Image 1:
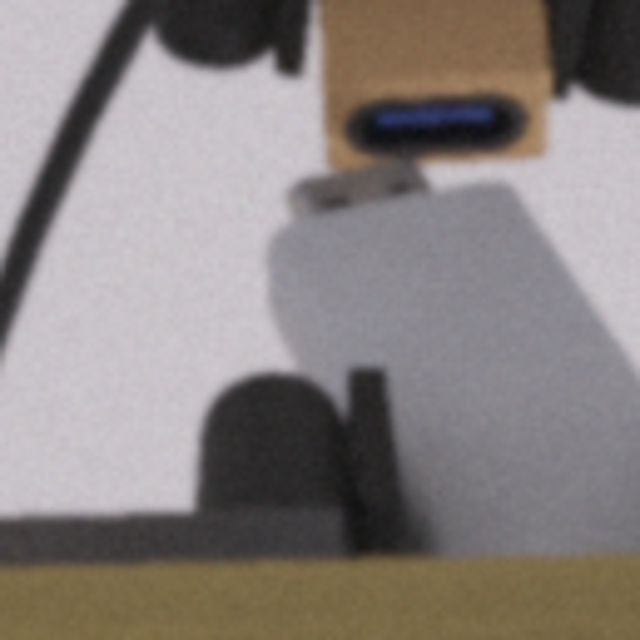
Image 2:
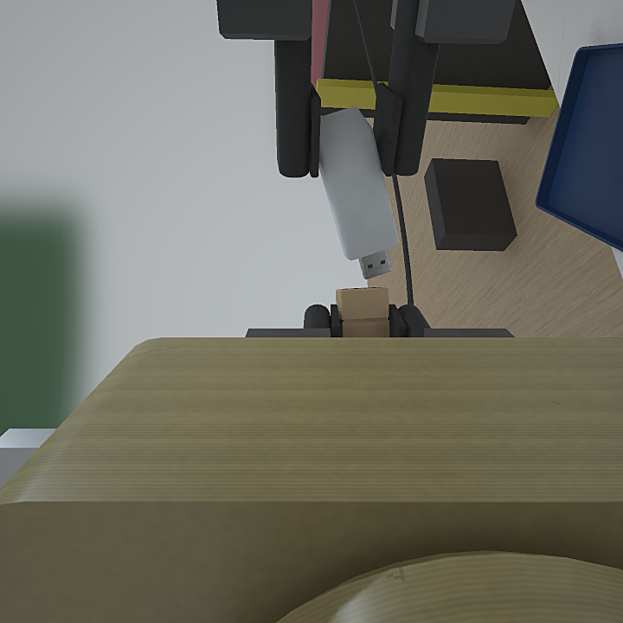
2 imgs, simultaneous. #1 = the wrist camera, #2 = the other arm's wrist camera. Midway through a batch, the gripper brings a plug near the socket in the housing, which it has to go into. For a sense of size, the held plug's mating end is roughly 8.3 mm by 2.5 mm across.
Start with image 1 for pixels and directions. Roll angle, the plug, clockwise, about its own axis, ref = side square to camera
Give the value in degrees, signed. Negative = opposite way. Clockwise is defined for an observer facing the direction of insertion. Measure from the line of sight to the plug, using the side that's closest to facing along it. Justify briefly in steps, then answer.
Across its tip, its midline runs from [284, 197] to [418, 169]
Square to the camera, that would run from [290, 219] to [412, 147]
So it's rolled about 23° clockwise
Answer: 23
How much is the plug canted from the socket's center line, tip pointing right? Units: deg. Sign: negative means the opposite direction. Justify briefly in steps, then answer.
Tip at [351, 183]
30 mm back along its center line: [541, 506]
If it were straight, that would be at [371, 618]
The difference has a component of 175.0 px right
At about 20.04 px/mm, that's 175.0 / 20.04 = 8.7 mm
Its rear end leans asin(8.7 / 30) = 17° that way, so its tip points left
Answer: -17
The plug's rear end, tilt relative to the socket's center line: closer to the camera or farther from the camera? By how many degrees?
closer, 13°
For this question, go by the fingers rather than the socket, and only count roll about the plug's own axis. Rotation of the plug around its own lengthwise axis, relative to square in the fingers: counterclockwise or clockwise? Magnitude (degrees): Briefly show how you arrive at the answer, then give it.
Across its tip, its midline runs from [284, 197] to [418, 169]
Square in the fingers, that would run from [284, 196] to [418, 170]
So it's rolled about 1° counterclockwise
Answer: counterclockwise, 1°
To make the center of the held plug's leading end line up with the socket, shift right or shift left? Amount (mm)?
right, 5.1 mm
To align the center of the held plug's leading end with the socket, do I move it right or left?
right
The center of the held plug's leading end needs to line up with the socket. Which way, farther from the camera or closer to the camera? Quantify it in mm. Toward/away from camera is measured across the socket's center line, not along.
closer, 0.6 mm
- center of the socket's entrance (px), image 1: [436, 126]
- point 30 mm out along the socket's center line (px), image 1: [467, 548]
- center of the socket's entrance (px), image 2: [361, 288]
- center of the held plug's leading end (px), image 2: [378, 274]
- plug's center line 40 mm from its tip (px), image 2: [338, 124]
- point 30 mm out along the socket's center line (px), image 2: [357, 176]
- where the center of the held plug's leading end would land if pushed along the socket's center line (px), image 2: [378, 287]
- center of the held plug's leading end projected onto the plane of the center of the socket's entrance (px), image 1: [349, 139]
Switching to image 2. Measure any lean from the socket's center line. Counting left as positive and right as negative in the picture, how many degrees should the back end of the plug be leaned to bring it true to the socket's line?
-13°
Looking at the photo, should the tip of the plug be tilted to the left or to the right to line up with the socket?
To the left.
